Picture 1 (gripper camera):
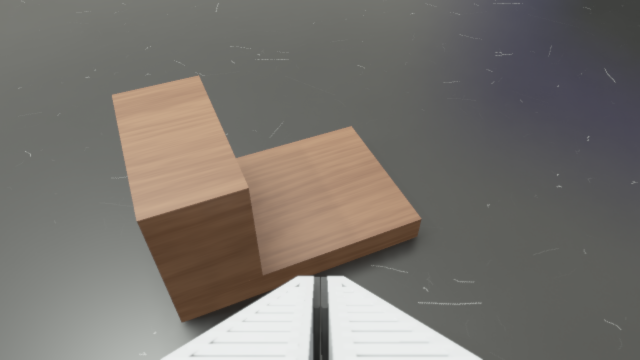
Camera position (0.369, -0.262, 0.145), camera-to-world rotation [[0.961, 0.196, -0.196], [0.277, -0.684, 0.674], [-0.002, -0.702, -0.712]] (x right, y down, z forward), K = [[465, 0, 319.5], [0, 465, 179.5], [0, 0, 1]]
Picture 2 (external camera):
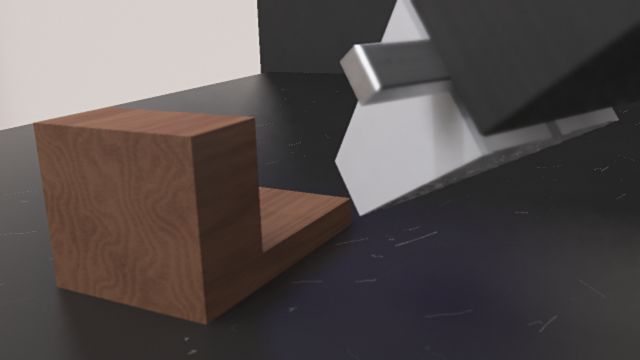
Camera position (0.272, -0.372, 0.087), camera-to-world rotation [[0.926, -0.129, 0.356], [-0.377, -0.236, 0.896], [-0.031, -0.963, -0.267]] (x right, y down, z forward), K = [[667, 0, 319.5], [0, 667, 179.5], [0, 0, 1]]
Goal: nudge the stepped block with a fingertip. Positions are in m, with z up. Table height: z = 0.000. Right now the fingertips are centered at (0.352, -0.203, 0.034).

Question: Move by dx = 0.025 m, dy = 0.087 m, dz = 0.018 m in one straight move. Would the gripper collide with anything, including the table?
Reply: No
